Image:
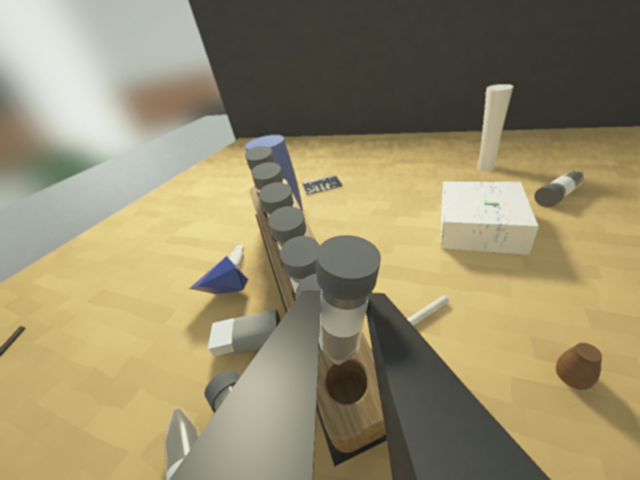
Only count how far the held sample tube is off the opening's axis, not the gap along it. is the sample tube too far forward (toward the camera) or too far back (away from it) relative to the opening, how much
too far back, 6.7 mm
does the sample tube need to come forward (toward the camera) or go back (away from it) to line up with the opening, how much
forward, 6.7 mm
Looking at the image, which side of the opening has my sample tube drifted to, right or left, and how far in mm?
Left, 3.0 mm
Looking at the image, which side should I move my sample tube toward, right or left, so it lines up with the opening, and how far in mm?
Right, 3.0 mm
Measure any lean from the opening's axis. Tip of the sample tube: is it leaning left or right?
Left.
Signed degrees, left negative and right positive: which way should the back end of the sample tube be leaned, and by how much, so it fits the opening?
-8°
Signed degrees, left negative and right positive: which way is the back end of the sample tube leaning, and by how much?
+8°
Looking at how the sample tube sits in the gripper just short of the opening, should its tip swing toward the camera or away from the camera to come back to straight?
Its tip should swing 6° away from the camera.
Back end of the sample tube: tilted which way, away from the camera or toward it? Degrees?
Away from the camera, 6°
